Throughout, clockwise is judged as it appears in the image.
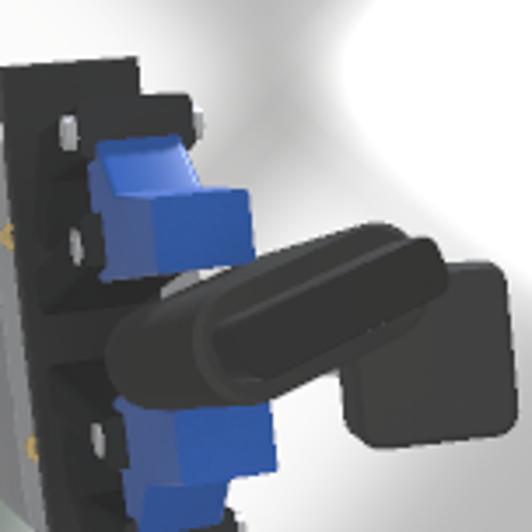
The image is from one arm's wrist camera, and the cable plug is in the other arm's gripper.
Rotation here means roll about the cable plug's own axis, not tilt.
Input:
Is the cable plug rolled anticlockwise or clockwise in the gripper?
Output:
anticlockwise
